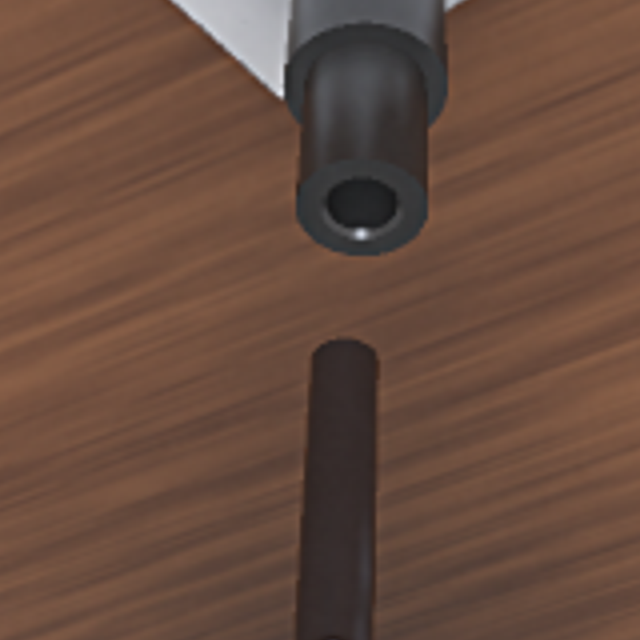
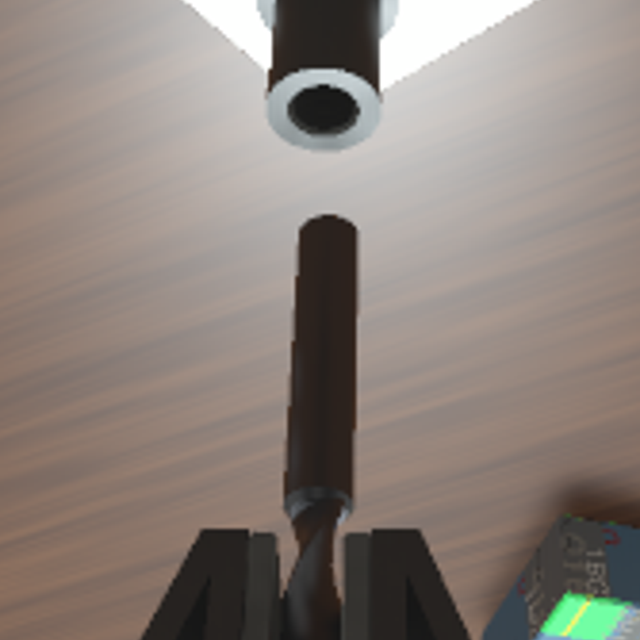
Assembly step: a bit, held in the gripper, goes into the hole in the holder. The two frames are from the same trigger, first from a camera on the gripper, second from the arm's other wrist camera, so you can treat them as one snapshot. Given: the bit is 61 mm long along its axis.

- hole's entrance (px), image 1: (361, 208)
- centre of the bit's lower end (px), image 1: (344, 356)
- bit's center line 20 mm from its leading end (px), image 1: (336, 575)
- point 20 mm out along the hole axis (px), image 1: (356, 388)
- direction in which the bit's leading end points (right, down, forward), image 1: [0.00, -0.60, 0.80]
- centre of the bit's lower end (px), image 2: (328, 230)
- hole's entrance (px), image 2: (323, 111)
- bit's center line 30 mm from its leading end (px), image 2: (317, 542)
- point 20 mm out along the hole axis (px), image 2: (316, 271)
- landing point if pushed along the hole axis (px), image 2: (333, 105)
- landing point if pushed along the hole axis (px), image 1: (350, 215)
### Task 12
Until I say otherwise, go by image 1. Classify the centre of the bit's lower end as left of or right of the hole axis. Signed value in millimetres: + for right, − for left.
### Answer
-1
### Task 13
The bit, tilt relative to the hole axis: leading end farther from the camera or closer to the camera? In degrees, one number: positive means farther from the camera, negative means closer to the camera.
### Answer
0
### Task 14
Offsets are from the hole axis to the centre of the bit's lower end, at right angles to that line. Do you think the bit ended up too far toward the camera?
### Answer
No
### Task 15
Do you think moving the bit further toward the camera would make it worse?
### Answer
No
